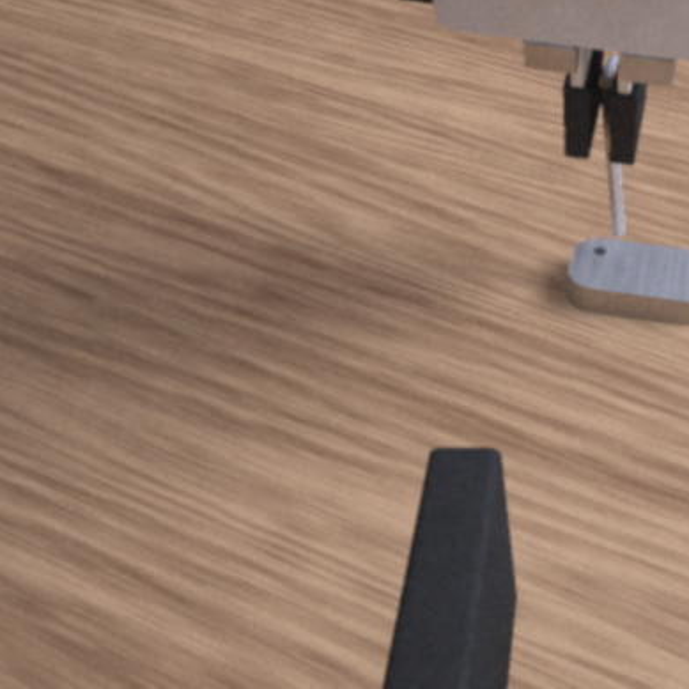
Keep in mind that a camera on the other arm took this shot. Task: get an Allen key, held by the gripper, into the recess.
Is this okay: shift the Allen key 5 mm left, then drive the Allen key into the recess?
Not yet. Swing the Allen key's back end 9 deg right and 6 deg towards the camera, pivoting on its tip. Then make that move, and slide it straight in.

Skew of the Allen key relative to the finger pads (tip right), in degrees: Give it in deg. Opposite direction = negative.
10

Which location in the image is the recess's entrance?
(600, 251)

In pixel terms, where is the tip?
(619, 234)

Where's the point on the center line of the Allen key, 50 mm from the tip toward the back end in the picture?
(605, 75)

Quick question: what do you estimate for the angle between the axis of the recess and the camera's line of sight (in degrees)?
56 deg

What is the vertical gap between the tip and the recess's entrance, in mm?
7 mm

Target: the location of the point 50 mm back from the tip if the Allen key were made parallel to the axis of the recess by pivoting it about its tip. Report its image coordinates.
(633, 82)

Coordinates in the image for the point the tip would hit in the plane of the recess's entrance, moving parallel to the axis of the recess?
(617, 252)
